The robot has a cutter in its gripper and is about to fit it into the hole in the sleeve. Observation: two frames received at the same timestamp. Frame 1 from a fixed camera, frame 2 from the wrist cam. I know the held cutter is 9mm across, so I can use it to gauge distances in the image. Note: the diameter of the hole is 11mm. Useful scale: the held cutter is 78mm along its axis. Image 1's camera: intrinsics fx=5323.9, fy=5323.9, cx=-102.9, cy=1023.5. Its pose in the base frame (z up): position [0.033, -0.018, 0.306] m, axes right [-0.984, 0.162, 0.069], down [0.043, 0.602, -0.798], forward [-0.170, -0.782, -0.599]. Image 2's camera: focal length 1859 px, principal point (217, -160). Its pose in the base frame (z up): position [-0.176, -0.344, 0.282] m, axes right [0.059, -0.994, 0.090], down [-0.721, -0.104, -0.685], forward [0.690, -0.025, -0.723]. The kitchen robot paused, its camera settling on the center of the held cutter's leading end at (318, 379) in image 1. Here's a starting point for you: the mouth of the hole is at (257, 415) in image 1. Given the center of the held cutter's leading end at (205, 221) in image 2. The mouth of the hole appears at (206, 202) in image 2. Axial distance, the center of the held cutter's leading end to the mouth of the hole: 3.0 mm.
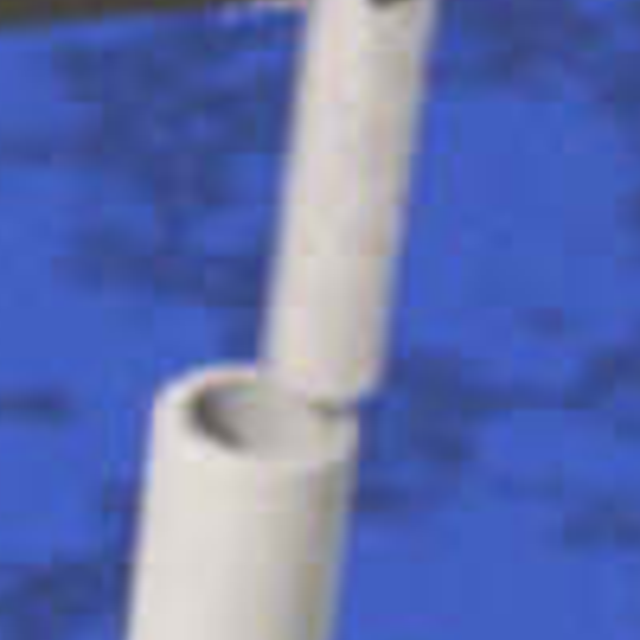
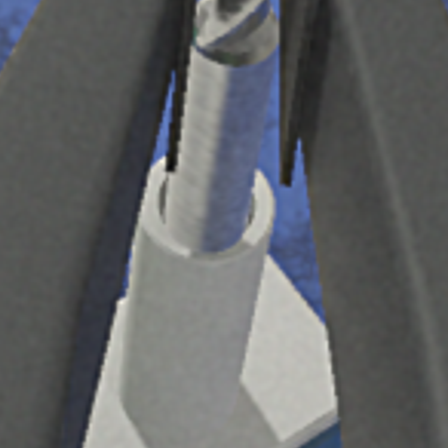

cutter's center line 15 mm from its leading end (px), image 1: (343, 200)
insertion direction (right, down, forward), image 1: [-0.07, 0.80, 0.60]
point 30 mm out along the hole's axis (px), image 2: (232, 37)
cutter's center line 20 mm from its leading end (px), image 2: (221, 113)
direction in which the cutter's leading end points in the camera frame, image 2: [-0.08, 0.68, 0.72]
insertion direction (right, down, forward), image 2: [-0.09, 0.68, 0.72]
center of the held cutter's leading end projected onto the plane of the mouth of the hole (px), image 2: (203, 236)
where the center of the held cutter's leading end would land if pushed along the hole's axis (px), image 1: (313, 414)
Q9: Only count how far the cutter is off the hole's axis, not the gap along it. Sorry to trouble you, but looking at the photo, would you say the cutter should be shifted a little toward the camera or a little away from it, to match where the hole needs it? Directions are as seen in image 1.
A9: toward
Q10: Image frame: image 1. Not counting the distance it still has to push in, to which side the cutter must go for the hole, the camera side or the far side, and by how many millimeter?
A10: To the camera side, 1.1 mm.
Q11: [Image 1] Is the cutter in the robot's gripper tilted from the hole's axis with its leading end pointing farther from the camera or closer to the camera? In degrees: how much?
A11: 0°
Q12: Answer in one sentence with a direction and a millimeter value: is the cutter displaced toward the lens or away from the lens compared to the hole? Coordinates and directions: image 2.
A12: It is displaced 4.3 mm toward the lens.
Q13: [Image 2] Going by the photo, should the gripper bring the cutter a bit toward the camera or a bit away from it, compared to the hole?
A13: A bit away from the camera, 4.3 mm.
